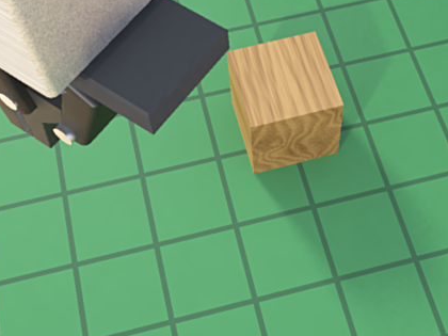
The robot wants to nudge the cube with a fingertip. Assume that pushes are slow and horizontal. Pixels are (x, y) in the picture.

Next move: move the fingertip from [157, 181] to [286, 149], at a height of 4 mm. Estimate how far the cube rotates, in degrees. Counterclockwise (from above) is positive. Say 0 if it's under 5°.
40

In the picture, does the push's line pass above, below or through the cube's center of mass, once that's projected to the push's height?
Below it

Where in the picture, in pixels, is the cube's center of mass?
[284, 103]

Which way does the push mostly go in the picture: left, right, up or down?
right
